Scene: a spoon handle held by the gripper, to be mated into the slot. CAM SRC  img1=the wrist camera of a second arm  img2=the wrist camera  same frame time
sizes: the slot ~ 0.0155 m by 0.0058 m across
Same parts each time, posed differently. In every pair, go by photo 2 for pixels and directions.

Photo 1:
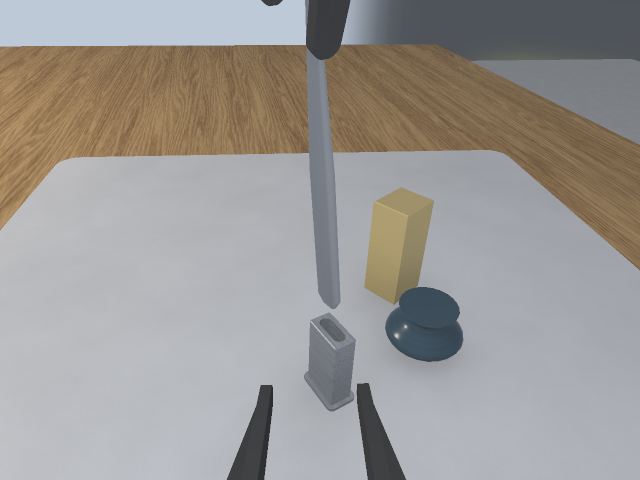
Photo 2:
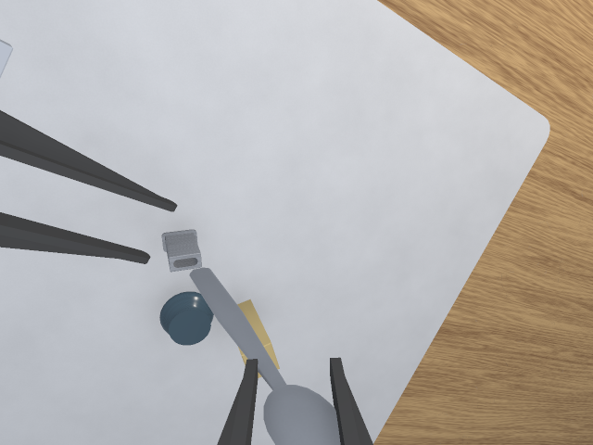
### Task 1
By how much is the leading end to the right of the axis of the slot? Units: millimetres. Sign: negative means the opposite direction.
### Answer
6.4

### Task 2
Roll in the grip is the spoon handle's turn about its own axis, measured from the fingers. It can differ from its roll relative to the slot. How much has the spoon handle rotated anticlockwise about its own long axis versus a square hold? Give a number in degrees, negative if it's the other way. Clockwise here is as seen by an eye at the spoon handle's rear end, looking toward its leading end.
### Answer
-1

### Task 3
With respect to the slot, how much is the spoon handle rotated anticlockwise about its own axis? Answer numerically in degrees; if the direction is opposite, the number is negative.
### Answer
0

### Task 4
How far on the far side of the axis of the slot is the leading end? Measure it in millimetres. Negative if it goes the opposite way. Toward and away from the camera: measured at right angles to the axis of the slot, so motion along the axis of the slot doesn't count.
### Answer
3.8

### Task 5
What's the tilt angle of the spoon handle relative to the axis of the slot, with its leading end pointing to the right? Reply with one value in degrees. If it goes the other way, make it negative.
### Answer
-8

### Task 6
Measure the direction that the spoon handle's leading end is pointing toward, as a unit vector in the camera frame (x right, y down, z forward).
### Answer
[-0.47, -0.32, 0.82]

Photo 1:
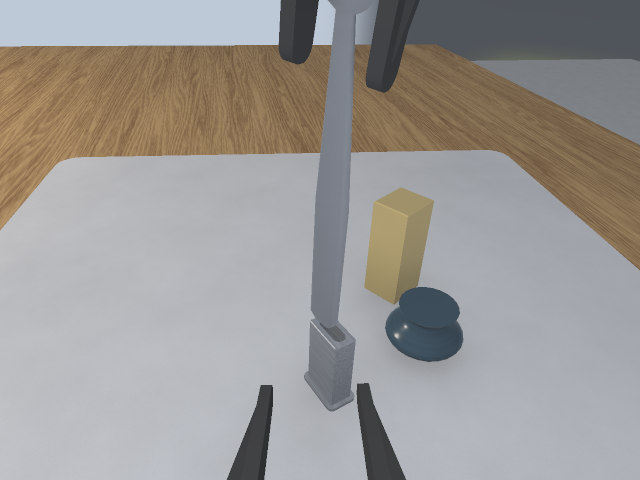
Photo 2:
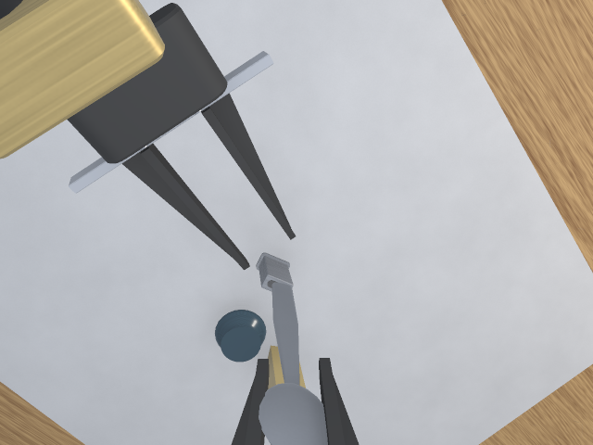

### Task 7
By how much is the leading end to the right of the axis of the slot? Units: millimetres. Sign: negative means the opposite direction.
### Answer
3.1

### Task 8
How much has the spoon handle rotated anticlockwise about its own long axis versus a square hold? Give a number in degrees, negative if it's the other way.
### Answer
-15

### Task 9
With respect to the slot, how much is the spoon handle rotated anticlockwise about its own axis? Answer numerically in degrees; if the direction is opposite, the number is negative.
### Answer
12

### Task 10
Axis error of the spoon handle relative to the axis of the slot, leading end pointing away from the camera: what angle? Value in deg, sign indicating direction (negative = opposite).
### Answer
6

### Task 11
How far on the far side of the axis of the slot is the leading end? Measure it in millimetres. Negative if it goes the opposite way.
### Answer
-3.6

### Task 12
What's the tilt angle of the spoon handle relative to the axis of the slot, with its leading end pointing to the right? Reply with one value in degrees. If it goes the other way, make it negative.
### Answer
3

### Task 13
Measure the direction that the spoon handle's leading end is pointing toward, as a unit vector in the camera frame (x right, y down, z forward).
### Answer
[-0.07, -0.21, 0.98]

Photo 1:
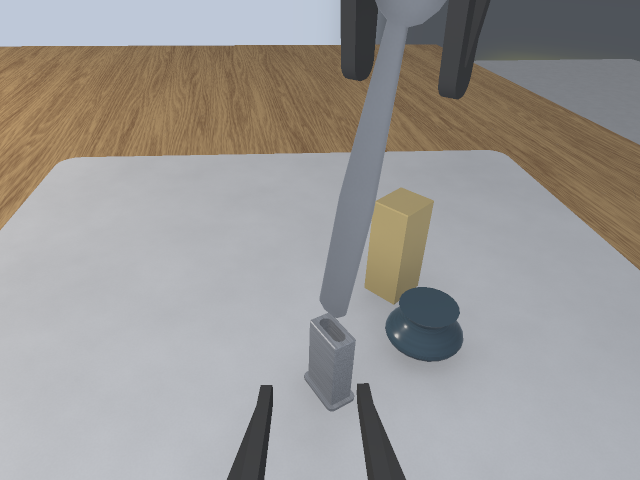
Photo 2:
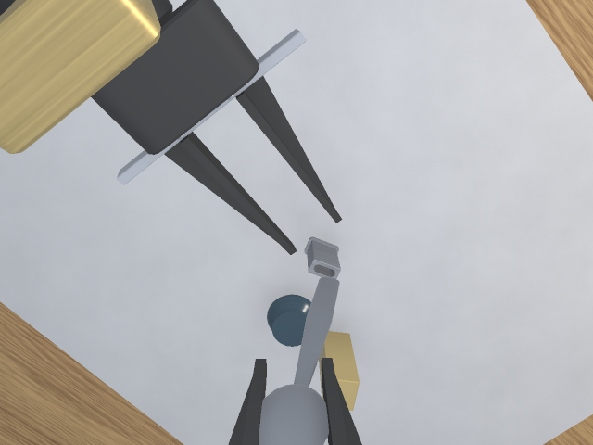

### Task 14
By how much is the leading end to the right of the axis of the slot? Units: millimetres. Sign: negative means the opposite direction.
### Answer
2.7

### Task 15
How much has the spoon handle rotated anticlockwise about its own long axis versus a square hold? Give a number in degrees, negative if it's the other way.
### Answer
-5

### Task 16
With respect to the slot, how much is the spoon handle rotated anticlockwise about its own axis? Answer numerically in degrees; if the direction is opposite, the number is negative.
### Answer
18

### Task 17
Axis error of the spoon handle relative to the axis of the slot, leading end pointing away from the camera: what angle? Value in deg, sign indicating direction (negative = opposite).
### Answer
6

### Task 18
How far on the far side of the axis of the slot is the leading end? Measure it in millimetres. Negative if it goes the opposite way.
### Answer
4.1

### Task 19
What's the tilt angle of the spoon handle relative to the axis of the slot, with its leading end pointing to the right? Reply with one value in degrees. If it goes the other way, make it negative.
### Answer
9

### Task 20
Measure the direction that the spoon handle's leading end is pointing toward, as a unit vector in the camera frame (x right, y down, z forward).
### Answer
[0.17, -0.24, 0.96]
